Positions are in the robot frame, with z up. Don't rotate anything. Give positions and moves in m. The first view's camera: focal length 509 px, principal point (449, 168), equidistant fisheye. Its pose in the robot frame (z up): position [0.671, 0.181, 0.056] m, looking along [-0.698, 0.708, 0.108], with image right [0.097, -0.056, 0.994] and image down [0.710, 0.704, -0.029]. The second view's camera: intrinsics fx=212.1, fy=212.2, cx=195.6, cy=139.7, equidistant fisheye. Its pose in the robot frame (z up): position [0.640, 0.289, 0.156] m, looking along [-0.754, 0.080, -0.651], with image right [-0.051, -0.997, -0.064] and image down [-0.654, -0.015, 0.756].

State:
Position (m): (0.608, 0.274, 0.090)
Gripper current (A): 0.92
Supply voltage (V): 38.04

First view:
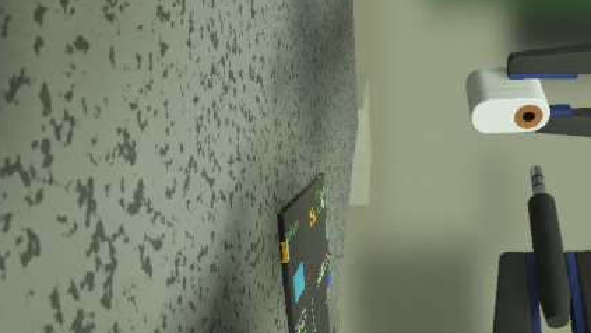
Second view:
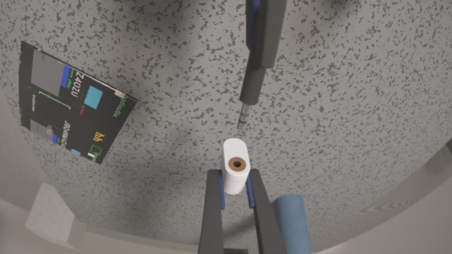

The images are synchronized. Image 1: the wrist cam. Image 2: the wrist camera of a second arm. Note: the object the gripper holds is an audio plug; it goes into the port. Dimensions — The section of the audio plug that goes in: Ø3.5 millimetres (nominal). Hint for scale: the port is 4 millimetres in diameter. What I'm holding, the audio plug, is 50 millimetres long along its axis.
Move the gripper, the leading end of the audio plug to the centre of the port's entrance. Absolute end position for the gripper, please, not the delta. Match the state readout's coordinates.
(0.586, 0.273, 0.092)
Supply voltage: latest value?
38.04 V
